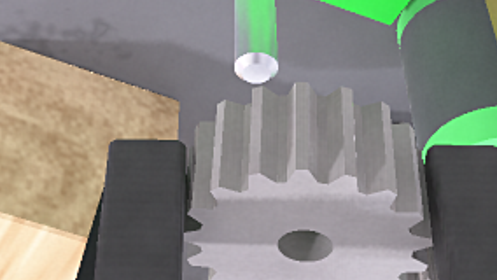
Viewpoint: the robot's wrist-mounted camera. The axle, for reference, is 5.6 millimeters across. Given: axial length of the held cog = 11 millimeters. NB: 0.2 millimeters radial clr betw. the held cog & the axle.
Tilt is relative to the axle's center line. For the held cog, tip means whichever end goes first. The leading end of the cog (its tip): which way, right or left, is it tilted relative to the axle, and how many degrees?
Right, 3°
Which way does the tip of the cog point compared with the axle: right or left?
Right
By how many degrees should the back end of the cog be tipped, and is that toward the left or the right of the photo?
3°, toward the right.
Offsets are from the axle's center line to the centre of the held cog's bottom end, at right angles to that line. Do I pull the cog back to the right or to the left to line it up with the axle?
left
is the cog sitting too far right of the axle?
yes
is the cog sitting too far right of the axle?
yes
